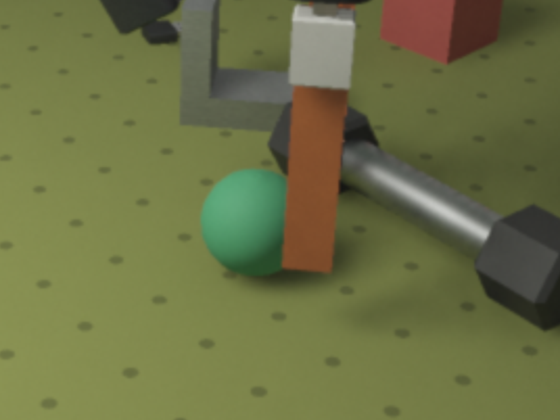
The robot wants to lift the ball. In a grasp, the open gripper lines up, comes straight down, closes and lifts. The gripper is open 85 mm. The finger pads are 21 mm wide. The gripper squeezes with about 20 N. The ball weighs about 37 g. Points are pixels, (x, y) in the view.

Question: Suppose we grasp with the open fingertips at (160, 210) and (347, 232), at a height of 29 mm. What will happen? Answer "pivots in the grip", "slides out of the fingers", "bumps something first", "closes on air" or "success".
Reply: success
